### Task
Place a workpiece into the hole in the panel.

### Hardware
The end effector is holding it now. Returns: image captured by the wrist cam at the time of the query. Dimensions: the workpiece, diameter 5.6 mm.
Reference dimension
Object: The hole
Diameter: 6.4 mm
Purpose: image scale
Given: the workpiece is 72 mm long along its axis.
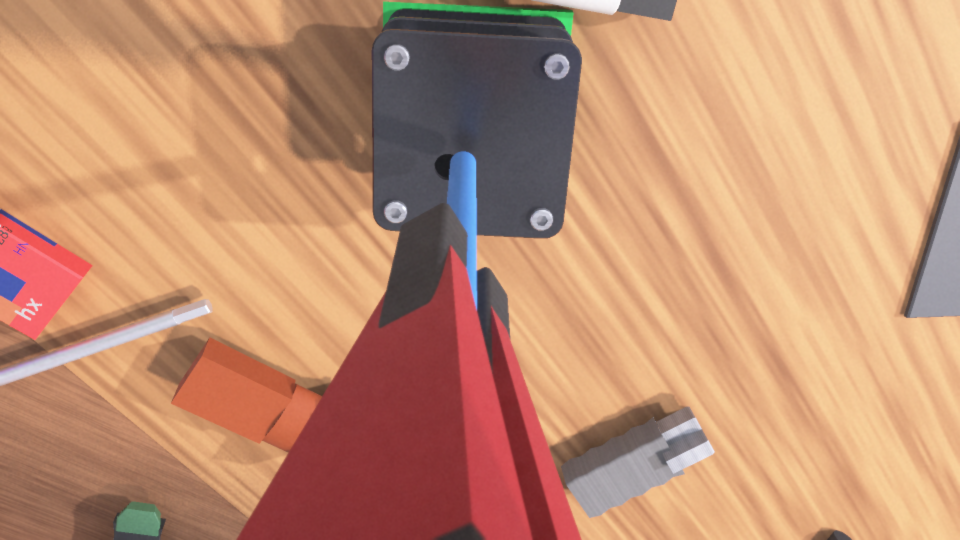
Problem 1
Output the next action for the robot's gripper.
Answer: Shift the workpiece 0.003 m to the left and 0.004 m further from the camera. Then guide it straight in.
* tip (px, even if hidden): (463,163)
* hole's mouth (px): (448,167)
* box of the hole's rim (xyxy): [434, 153, 461, 180]
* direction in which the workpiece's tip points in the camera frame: [-0.01, -0.44, 0.90]
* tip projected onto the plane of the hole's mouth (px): (463,152)
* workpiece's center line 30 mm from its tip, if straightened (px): (460,215)
